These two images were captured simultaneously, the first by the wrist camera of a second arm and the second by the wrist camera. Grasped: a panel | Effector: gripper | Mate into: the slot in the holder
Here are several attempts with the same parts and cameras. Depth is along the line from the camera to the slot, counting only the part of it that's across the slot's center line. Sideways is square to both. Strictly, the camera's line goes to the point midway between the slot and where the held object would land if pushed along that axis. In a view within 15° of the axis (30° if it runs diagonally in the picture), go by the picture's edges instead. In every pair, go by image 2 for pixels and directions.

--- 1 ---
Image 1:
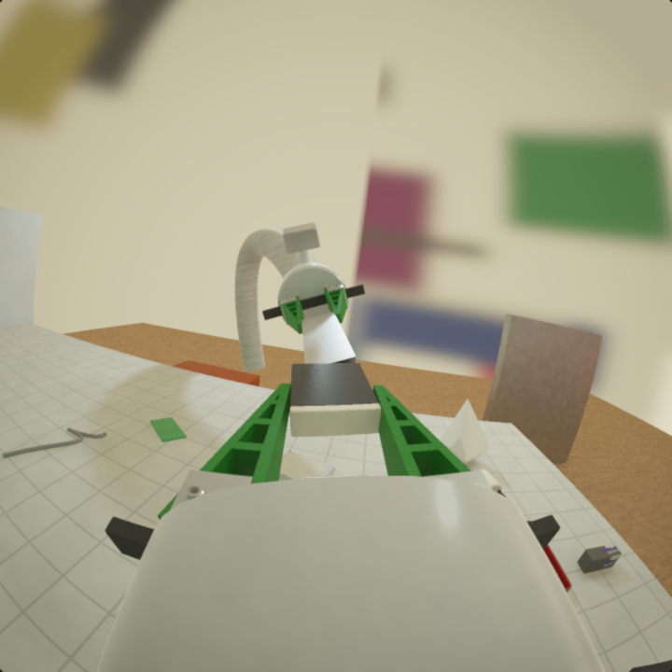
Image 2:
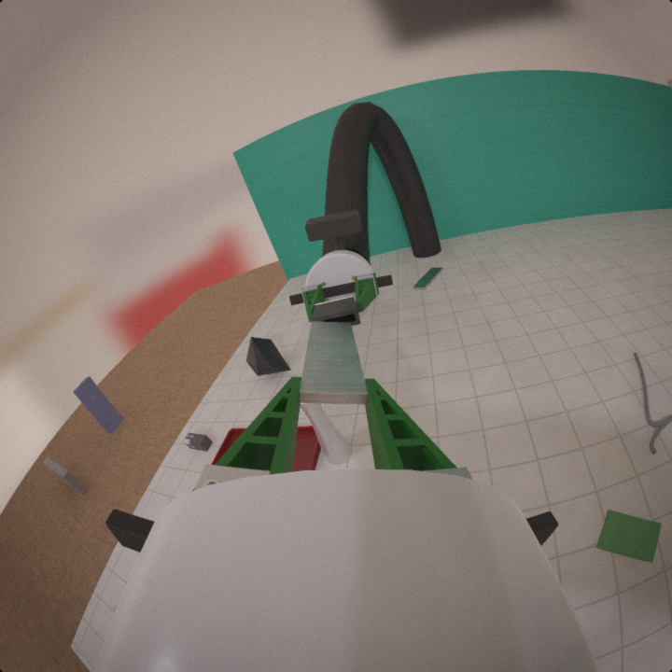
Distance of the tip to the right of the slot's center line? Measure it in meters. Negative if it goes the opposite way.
-0.0039
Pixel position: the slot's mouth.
x=336, y=321
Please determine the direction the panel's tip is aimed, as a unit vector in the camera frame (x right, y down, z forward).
[-0.03, -0.34, 0.94]

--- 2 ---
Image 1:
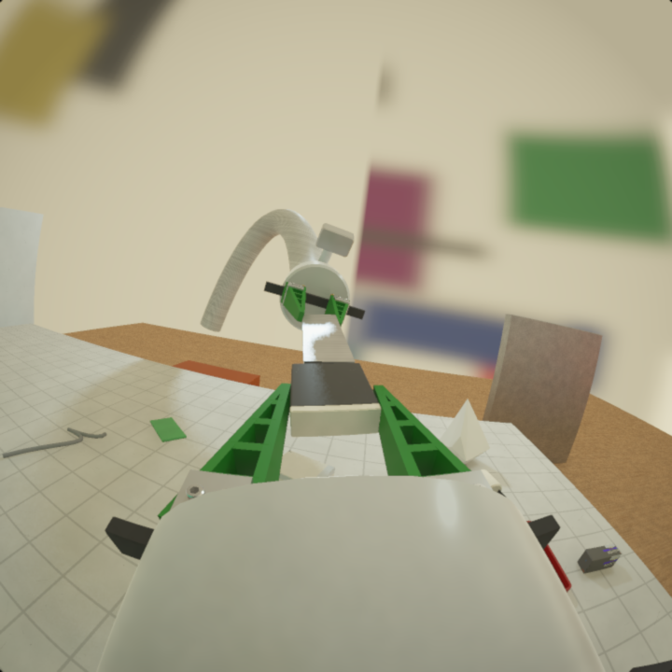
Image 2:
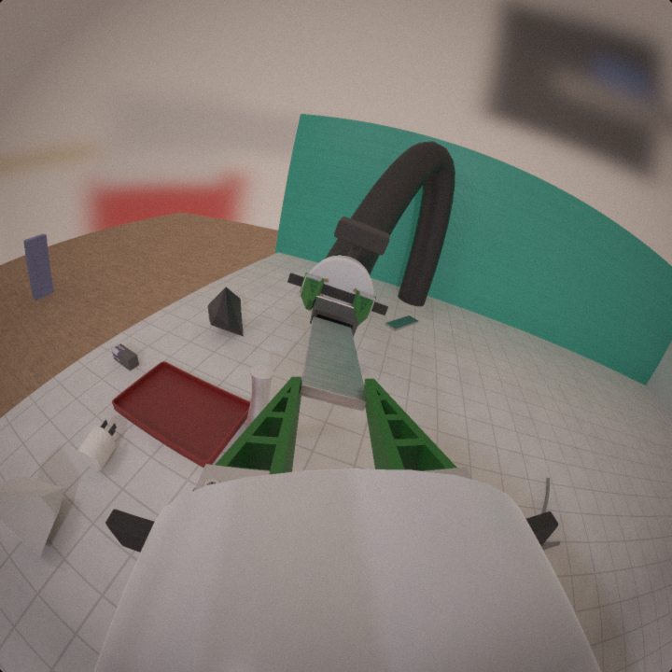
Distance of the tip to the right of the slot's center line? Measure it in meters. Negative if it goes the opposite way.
-0.0024
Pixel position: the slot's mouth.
x=334, y=323
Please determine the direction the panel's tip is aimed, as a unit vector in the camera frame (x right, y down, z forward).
[-0.03, -0.34, 0.94]

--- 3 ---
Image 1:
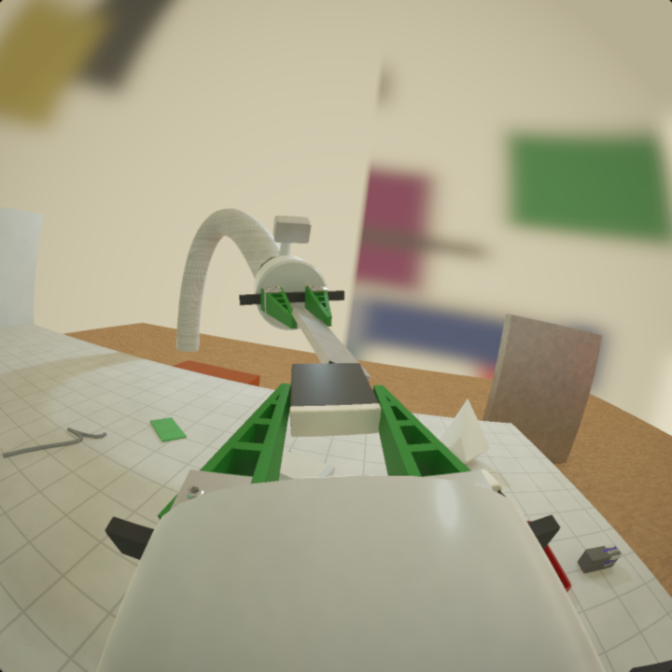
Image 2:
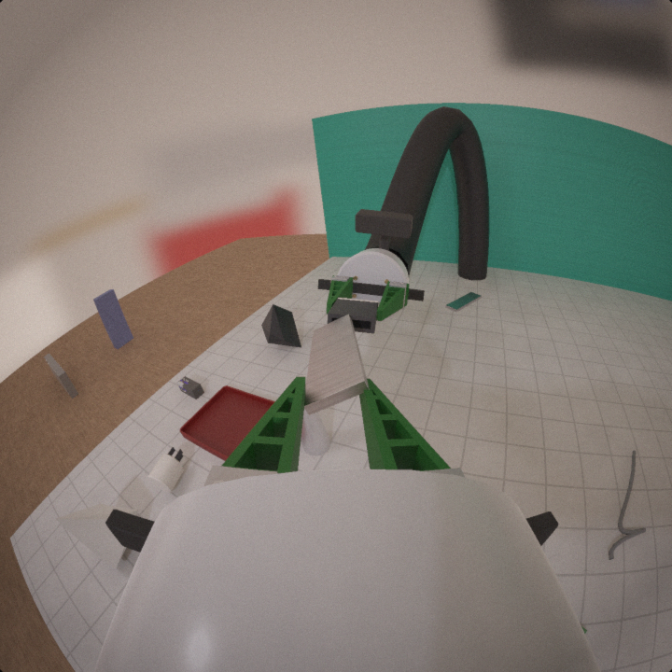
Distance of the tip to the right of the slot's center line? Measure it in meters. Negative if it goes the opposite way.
-0.0117
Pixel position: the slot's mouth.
x=351, y=323
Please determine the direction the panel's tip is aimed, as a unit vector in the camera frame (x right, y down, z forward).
[-0.03, -0.34, 0.94]

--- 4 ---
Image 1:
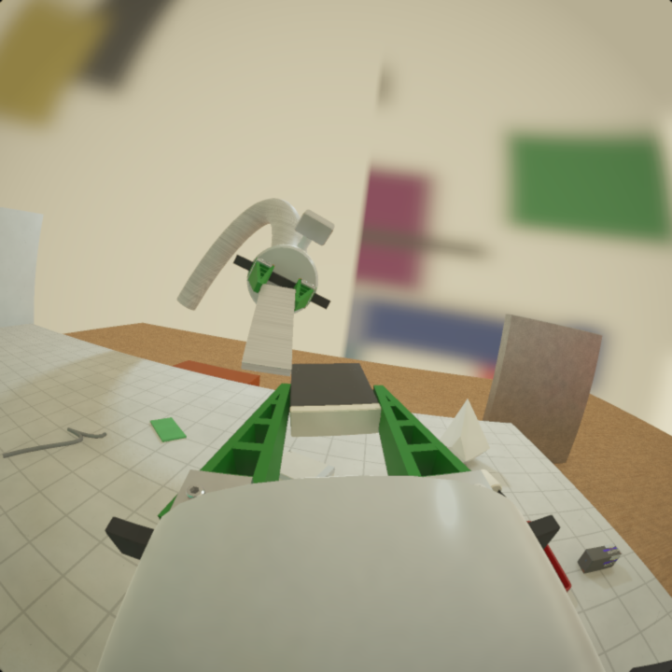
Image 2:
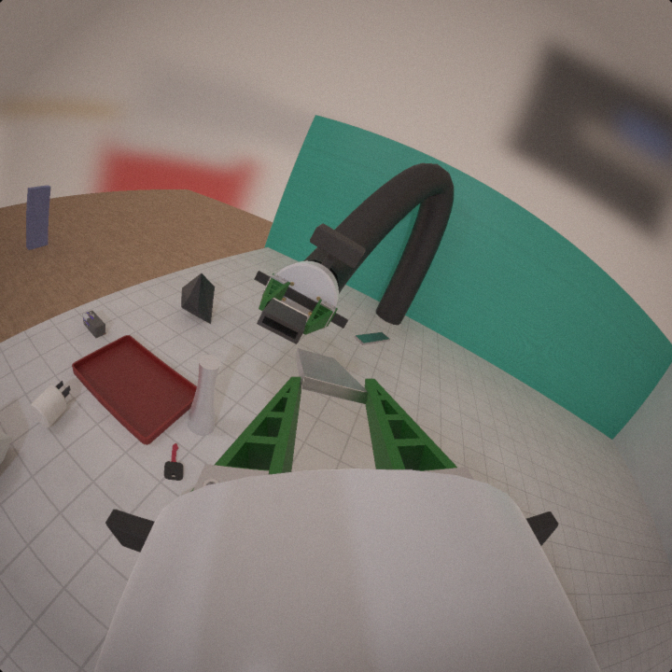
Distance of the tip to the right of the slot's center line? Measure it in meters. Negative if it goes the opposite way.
0.0314
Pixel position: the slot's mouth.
x=279, y=327
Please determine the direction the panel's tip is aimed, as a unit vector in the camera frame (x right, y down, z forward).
[-0.16, -0.07, 0.98]
